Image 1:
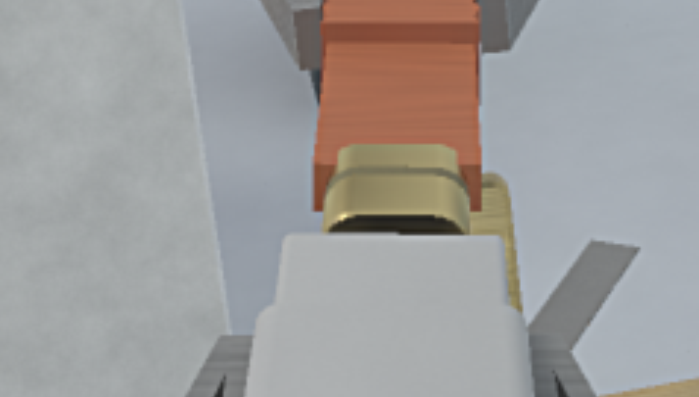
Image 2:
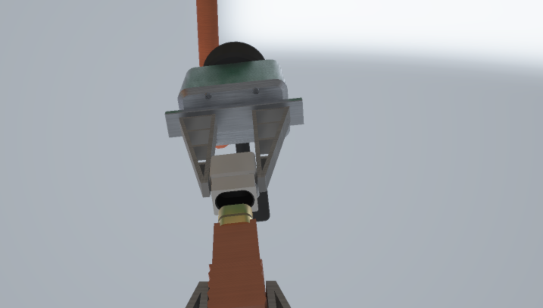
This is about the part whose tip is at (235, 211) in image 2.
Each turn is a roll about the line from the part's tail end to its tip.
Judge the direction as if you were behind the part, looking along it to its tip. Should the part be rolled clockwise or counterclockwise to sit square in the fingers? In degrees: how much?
6° clockwise
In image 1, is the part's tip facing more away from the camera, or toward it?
toward
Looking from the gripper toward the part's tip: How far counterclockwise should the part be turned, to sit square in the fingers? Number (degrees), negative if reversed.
-6
